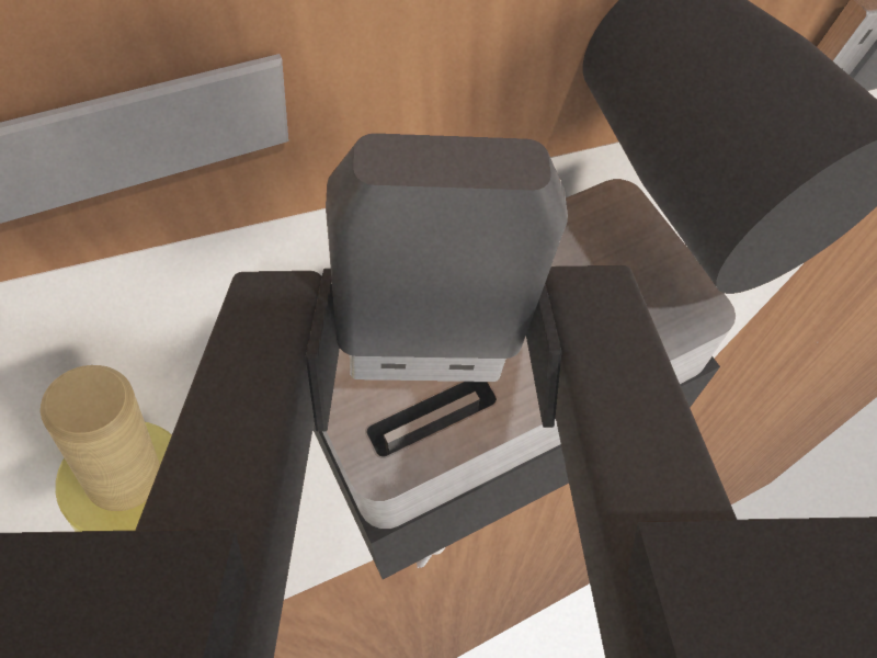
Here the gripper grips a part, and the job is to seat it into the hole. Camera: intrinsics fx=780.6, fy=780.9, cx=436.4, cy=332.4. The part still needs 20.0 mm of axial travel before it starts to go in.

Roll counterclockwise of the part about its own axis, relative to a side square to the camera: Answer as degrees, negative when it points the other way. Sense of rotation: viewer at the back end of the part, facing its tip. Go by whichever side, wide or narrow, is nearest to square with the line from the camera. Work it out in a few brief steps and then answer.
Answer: Across its tip, its midline runs from x=350, y=363 to x=498, y=365
Square to the camera, that would run from x=351, y=354 to x=498, y=374
So it's rolled about 7° counterclockwise
So: 7
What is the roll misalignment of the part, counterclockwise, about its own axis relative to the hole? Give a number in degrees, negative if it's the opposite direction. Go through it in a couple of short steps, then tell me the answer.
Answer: Across its tip, its midline runs from x=350, y=363 to x=498, y=365
Matched to the hole, that would run from x=357, y=393 to x=489, y=337
So it's rolled about 26° clockwise
So: -26
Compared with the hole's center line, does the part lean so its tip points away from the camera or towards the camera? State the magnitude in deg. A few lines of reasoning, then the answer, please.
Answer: If it were straight, the part would be seen about 26° from end-on
It's seen about 26° from end-on
Its back end leans 26 - 26 = 0°
So: 0 degrees
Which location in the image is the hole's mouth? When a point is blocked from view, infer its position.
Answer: x=432, y=415
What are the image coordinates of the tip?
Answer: x=425, y=364
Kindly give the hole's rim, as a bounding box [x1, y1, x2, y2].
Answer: [364, 373, 499, 459]
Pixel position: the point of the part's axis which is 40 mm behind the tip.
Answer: x=448, y=194
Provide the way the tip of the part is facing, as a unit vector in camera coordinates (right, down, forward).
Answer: [-0.07, 0.48, 0.88]
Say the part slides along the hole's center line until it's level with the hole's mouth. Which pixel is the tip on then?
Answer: x=426, y=415
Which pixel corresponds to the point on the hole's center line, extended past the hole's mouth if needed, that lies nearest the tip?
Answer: x=431, y=364
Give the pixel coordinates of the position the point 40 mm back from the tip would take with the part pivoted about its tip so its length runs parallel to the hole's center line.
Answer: x=420, y=197
